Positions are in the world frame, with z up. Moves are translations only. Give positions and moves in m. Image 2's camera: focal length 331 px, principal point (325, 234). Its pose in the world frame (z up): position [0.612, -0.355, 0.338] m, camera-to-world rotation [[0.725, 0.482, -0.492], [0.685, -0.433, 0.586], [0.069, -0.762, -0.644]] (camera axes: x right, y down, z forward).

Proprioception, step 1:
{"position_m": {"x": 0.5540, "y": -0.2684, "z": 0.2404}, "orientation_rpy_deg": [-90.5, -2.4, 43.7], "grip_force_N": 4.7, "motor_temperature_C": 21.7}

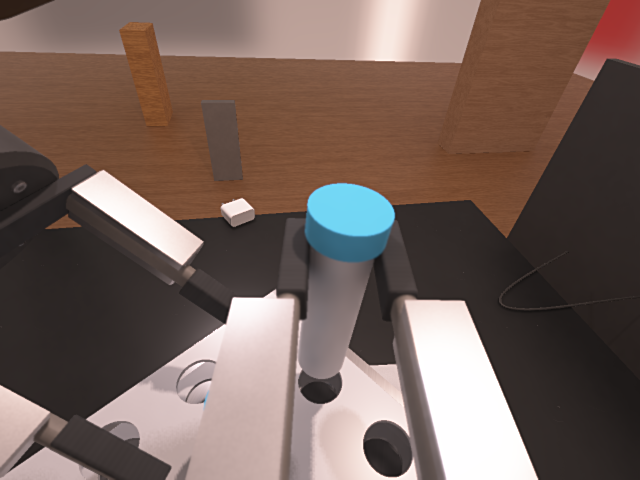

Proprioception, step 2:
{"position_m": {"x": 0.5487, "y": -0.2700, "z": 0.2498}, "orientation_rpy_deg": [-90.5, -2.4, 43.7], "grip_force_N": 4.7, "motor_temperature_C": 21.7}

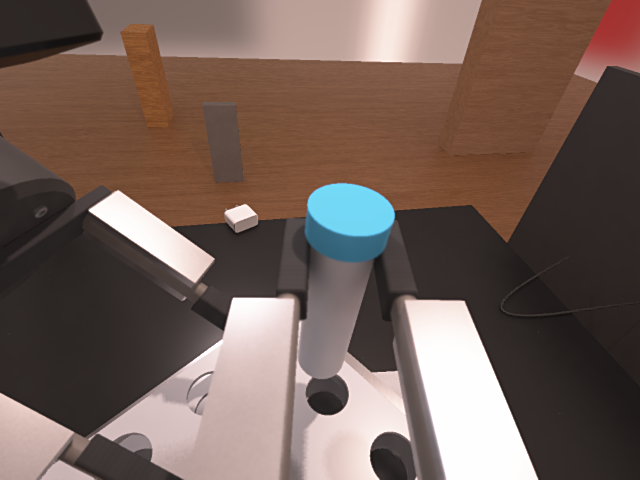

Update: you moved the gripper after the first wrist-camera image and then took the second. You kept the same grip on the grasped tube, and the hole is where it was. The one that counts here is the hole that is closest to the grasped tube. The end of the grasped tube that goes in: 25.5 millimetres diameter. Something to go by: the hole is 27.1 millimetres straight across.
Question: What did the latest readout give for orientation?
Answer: [-90.5, -2.4, 43.7]

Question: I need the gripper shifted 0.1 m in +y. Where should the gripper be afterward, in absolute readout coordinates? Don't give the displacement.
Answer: {"x": 0.5487, "y": -0.1700, "z": 0.2498}

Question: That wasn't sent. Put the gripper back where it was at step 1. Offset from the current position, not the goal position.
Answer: {"x": 0.0053, "y": 0.0016, "z": -0.0094}
